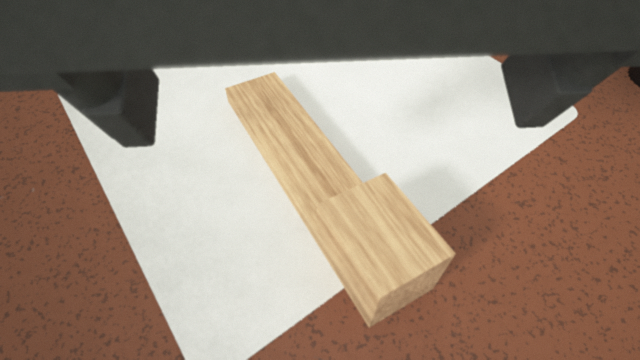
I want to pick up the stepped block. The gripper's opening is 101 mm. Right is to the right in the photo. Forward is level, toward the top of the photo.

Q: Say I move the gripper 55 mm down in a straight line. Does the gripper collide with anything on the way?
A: No.
